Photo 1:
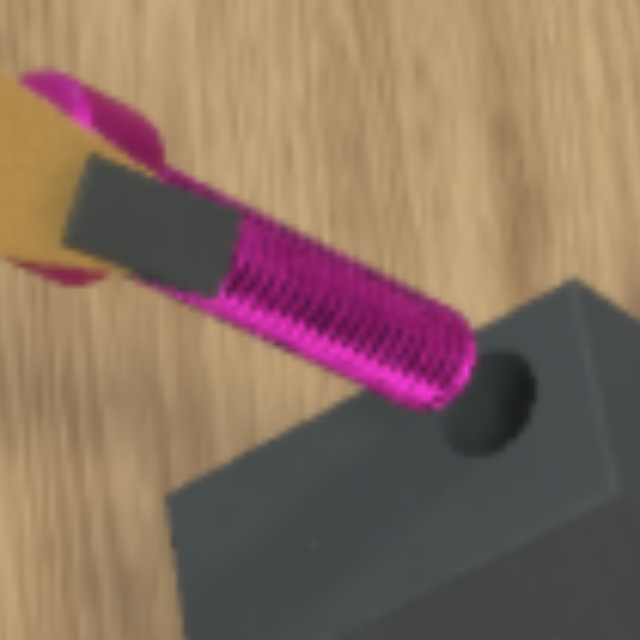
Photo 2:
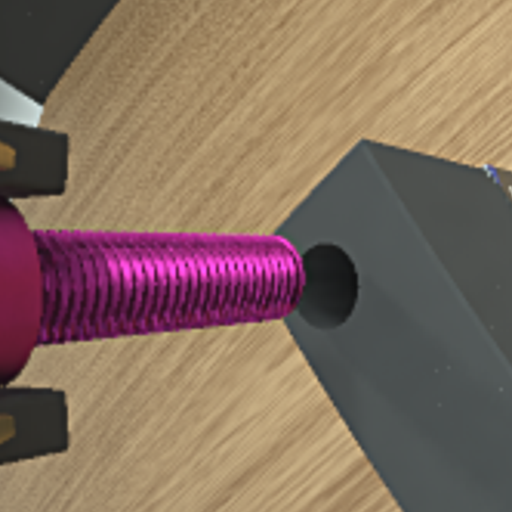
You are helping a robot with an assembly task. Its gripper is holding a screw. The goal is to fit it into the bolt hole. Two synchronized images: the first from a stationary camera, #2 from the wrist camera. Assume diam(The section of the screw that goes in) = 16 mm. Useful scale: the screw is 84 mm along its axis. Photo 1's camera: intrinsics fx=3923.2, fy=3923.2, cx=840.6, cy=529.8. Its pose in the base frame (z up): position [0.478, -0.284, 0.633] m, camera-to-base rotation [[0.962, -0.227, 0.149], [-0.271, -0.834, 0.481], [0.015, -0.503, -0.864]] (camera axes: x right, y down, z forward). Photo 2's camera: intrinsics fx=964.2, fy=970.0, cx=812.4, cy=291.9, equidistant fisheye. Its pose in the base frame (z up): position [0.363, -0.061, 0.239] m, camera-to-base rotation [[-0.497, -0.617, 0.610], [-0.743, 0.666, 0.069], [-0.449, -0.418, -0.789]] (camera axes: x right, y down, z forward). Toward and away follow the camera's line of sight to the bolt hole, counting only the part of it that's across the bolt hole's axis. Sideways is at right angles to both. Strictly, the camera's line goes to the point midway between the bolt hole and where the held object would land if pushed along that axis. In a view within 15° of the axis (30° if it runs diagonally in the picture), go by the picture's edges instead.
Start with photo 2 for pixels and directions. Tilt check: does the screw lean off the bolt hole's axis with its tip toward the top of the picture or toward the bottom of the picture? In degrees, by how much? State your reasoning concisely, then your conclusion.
Tip at x=273, y=278
50 mm back along its center line: x=83, y=286
If it were straight, that would be at x=68, y=274
The difference has a component of 11.9 px toward the bottom of the picture
At about 7.05 px/mm, that's 11.9 / 7.05 = 1.7 mm
Its back end leans asin(1.7 / 50) = 2° that way, so its tip points toward the top of the picture
Answer: Up, 2°
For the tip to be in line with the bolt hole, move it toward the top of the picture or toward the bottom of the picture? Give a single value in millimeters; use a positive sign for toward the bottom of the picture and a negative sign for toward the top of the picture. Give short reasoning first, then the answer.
Tip at x=273, y=278, bolt hole at x=324, y=286
Gap along the axis ≈ 15.2 mm
Pushed straight in, it lands at x=321, y=279
Its miss has a component of 7.5 px toward the top of the picture
Scale that way ≈ 5.08 px/mm
Offset = 7.5 / 5.08 = 1.5 mm
Answer: +1.5
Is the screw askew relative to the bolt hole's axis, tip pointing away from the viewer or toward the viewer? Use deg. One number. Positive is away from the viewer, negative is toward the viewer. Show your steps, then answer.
Tip at x=273, y=278
50 mm back along its center line: x=83, y=286
If it were straight, that would be at x=68, y=274
The difference has a component of 14.3 px toward the viewer
At about 3.9 px/mm, that's 14.3 / 3.9 = 3.7 mm
Its back end leans asin(3.7 / 50) = 4° that way, so its tip points away from the viewer
Answer: +4
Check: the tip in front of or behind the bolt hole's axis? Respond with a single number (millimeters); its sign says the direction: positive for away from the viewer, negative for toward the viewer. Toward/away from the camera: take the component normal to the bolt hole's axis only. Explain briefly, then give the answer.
Photo 2: tip at x=273, y=278, bolt hole at x=324, y=286
Photo 1: tip at x=436, y=360, bolt hole at x=488, y=403
Let g be the gap along the axis, d the offset away from photo 2's camera, and s the offset downward in photo 2
s ≈ -1.5 mm
In photo 2 it looks 10.0 mm out along the axis: 0.61 g + 0.8 d = 10.0
In photo 1 it looks -1.3 mm across the axis (down is positive): -0.98 d + 0.21 s = -1.3
Solving: g = 15.1 mm, d = 1.0 mm
Answer: +1.0
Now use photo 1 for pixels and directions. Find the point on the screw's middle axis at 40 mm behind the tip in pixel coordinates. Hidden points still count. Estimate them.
x=246, y=269
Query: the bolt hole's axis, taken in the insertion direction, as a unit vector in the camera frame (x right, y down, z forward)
[0.51, 0.34, 0.79]
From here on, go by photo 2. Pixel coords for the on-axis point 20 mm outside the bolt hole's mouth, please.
x=261, y=286
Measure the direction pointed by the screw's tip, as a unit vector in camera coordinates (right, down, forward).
[0.07, -0.03, 1.00]
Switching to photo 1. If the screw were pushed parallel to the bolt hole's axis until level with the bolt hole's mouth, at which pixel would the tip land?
x=497, y=399
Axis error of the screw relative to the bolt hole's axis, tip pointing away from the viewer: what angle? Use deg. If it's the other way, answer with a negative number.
-1
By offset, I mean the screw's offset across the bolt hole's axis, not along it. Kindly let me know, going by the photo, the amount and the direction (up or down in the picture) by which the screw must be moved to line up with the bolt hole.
Down, 1.3 mm
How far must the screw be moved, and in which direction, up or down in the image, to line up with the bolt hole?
1.3 mm down
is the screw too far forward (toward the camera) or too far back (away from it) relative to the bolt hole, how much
too far forward, 1.2 mm
